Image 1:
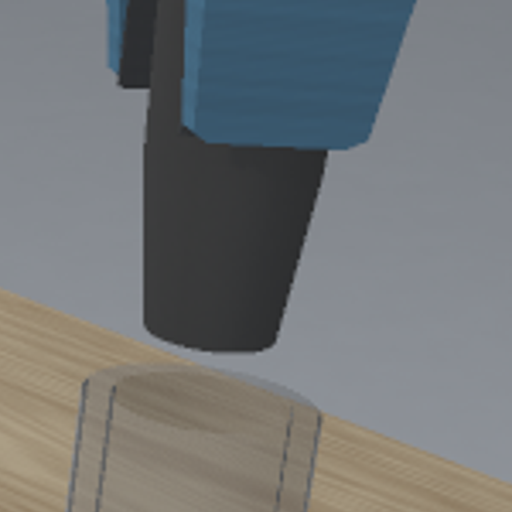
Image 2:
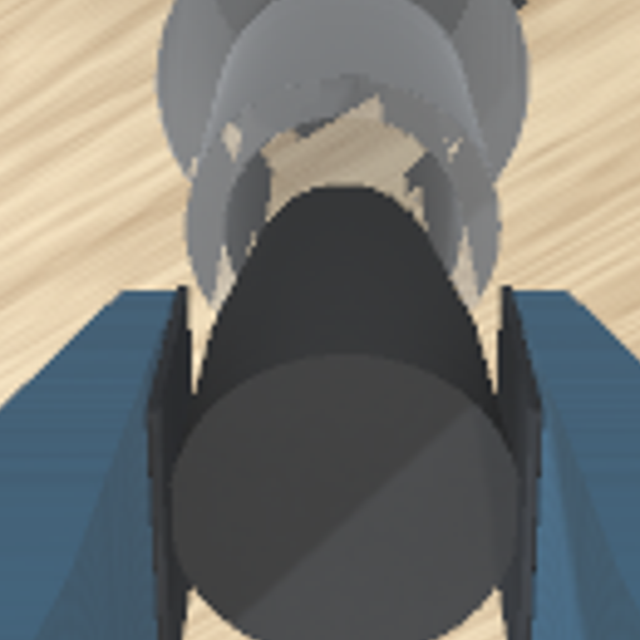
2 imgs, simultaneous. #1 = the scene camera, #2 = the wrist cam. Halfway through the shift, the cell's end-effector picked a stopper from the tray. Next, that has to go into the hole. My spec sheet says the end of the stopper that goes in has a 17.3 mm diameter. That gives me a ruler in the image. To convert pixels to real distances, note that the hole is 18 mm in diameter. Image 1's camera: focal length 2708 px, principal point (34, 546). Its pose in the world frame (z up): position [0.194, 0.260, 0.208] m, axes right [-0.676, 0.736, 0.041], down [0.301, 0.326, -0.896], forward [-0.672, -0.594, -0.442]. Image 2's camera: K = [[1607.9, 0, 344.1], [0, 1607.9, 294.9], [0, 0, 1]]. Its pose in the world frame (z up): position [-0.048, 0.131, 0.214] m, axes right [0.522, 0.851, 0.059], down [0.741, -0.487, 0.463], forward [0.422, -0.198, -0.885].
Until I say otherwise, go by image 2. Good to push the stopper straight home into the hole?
Yes. It's lined up and straight, so slide it straight in.
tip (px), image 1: (209, 332)
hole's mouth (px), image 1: (201, 402)
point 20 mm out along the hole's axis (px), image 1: (230, 204)
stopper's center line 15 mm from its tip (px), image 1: (230, 182)
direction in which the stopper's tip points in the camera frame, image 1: [-0.11, 0.92, 0.37]
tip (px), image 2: (343, 269)
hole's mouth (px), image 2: (343, 232)
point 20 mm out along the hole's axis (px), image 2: (343, 339)
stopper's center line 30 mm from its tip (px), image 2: (344, 474)
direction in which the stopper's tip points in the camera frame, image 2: [0.00, -0.38, 0.92]
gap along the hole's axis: 7.2 mm
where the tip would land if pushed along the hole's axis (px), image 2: (343, 234)
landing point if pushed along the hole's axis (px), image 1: (199, 402)
